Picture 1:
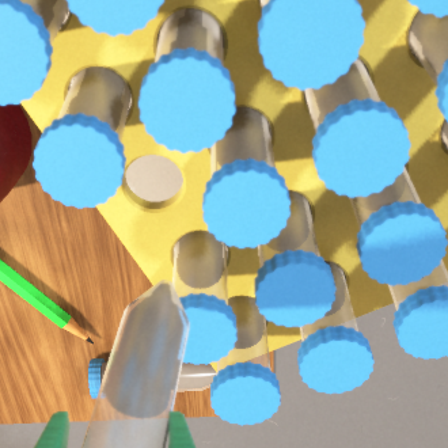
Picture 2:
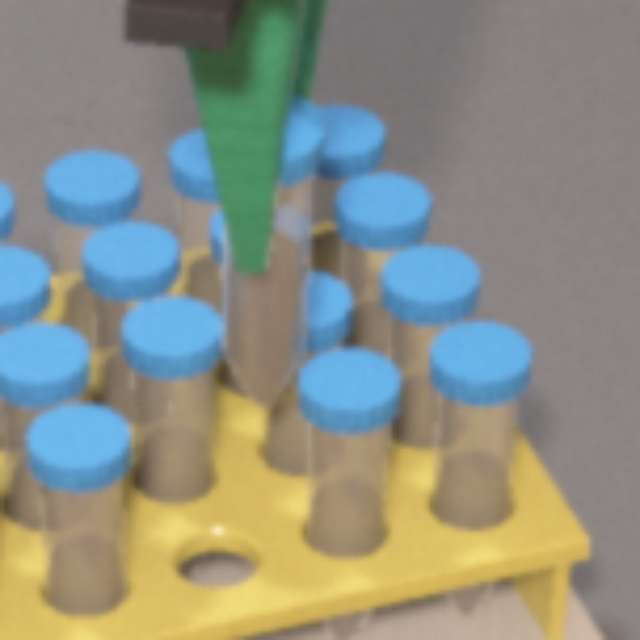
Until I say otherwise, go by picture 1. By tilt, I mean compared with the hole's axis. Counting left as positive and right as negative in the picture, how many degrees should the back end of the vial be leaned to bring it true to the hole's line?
-6°
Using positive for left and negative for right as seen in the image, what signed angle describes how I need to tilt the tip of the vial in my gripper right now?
6°
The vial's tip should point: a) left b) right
a
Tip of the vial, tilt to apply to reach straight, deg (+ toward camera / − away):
-3°
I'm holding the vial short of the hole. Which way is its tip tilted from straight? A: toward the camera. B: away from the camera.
A
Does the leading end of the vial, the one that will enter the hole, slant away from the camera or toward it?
toward
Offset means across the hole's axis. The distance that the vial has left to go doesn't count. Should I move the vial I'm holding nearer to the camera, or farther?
I should move it nearer.
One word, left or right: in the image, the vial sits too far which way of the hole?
right
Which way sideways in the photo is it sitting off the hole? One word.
right
